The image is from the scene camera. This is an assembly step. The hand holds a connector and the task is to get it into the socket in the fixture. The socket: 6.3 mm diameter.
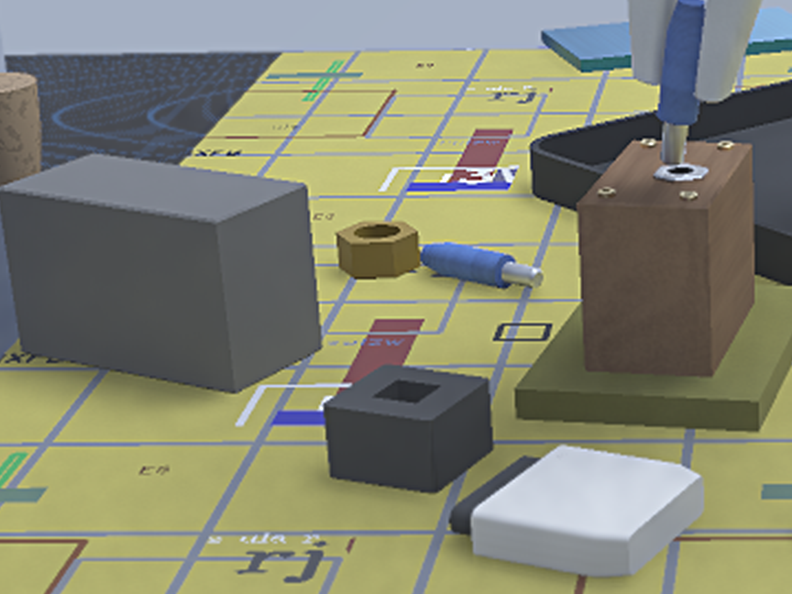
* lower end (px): (671, 162)
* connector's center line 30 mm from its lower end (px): (687, 37)
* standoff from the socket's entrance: 3.0 mm
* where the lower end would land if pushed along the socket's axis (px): (671, 175)
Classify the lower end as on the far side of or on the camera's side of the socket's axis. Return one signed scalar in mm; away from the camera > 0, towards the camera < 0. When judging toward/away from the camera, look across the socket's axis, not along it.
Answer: -3.4
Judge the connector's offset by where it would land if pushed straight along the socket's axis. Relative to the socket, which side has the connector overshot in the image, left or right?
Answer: Left
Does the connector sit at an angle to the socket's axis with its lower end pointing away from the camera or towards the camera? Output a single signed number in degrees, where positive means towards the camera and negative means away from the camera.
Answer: -7
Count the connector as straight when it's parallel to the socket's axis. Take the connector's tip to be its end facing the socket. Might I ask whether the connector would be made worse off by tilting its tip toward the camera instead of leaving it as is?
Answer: No
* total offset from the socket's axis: 4.0 mm
